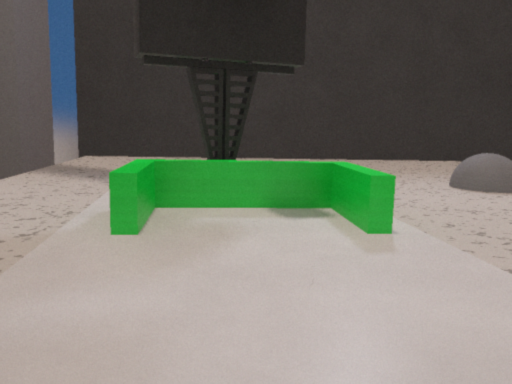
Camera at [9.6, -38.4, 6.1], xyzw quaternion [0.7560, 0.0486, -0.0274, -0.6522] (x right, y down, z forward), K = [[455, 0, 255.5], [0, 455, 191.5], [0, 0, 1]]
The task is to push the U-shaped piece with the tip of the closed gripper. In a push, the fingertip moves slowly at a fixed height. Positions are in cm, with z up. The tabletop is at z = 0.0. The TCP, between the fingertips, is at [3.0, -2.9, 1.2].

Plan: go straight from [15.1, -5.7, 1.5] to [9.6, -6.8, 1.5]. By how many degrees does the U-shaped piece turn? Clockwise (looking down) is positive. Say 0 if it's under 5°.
0
